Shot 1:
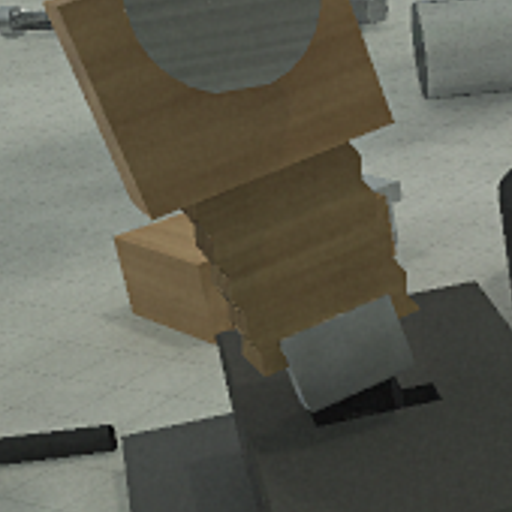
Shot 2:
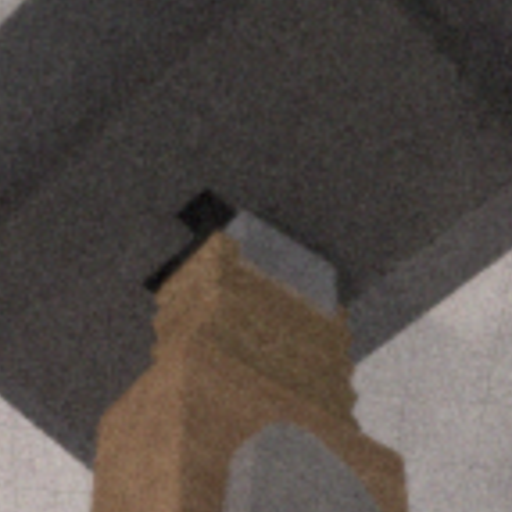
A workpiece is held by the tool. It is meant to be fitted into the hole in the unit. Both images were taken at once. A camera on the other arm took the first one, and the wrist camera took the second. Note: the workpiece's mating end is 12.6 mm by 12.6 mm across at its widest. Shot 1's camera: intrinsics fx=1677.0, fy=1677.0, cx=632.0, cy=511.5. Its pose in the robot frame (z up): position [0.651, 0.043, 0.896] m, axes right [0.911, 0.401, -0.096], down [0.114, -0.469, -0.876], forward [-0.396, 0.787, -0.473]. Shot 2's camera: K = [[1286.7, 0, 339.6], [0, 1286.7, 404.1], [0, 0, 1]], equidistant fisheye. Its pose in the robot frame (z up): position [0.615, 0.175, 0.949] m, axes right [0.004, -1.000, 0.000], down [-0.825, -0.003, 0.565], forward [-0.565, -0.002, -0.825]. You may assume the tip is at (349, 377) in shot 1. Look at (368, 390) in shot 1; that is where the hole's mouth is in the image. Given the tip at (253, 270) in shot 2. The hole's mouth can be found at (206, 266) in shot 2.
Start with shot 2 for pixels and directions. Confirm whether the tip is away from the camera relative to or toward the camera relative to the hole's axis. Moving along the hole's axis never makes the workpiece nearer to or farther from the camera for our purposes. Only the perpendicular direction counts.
Toward
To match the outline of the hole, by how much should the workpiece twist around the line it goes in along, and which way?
Clockwise, 7°.
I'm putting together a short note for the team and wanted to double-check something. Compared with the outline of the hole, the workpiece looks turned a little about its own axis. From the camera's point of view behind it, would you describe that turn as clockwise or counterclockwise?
Counterclockwise
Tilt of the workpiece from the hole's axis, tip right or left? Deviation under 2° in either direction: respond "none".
Left
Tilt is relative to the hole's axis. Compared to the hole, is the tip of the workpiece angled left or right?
Left.
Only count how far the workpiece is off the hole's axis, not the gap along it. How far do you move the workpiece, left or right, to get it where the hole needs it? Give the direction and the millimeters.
5.3 mm left
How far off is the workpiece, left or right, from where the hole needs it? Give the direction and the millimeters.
5.3 mm right
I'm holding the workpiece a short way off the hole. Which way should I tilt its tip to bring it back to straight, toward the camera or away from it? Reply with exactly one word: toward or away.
away
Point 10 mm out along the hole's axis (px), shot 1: (353, 309)
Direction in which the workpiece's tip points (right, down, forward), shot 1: [0.29, 0.86, 0.43]
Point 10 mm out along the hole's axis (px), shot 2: (198, 310)
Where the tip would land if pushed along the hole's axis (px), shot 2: (255, 252)
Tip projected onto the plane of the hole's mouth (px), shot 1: (355, 412)
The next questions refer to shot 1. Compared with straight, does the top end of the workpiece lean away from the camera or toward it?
away
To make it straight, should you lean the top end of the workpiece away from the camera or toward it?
toward
